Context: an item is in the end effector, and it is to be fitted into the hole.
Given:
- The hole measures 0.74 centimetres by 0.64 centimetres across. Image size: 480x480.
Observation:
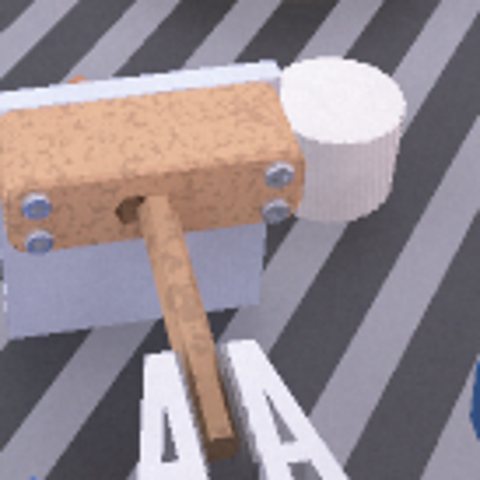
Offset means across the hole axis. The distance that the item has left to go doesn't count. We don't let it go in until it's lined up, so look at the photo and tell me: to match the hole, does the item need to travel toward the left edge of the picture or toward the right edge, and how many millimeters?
Toward the left edge, 3.9 mm

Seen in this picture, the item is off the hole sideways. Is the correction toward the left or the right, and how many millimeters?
Toward the left, 3.9 mm

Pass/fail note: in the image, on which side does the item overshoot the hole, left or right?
Right
